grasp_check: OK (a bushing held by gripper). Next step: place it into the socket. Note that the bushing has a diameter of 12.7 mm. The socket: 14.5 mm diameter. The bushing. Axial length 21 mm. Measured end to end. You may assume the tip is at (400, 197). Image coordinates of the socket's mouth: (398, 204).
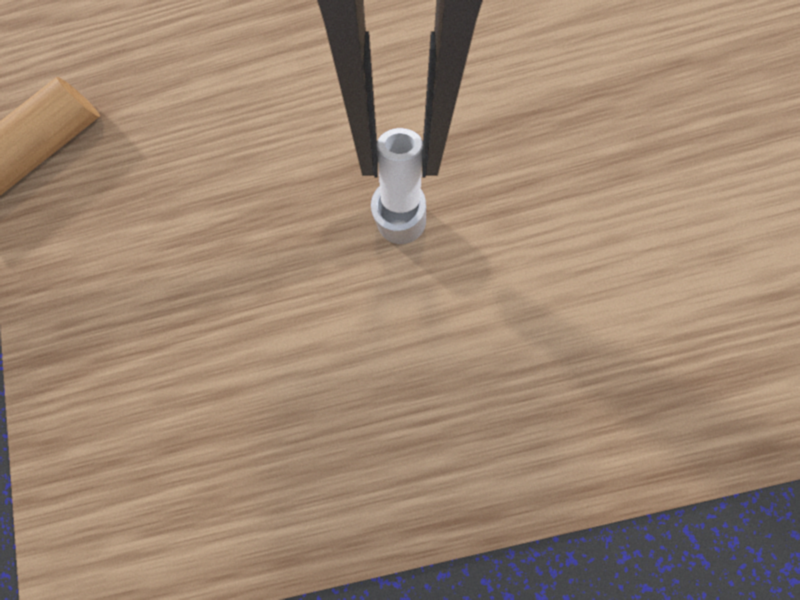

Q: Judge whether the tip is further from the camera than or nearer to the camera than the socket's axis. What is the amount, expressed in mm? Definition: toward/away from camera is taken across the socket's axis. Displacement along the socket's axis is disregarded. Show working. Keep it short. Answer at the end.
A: Tip at (400, 197), socket at (398, 204)
Gap along the axis ≈ 10.1 mm
Pushed straight in, it lands at (402, 209)
Its miss has a component of 5.6 px nearer to the camera
Scale that way ≈ 2.72 px/mm
Offset = 5.6 / 2.72 = 2.1 mm
So: 2.1 mm nearer
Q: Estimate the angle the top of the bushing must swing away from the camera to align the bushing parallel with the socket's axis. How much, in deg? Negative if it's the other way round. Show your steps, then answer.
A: Tip at (400, 197)
20 mm back along its center line: (399, 147)
If it were straight, that would be at (394, 167)
The difference has a component of 20.3 px further from the camera
At about 3.36 px/mm, that's 20.3 / 3.36 = 6.0 mm
Its top leans asin(6.0 / 20) = 17° that way, so its tip points nearer to the camera
So: -17
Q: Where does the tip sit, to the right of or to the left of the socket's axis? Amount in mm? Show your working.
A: Tip at (400, 197), socket at (398, 204)
Gap along the axis ≈ 10.1 mm
Pushed straight in, it lands at (402, 209)
Its miss has a component of 3.5 px to the right
Scale that way ≈ 2.87 px/mm
Offset = 3.5 / 2.87 = 1.2 mm
So: 1.2 mm right
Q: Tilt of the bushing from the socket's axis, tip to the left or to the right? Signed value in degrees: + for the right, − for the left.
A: -7
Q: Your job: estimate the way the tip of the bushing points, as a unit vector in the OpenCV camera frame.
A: [0.01, 0.46, 0.89]
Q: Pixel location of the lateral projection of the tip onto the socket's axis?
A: (395, 192)
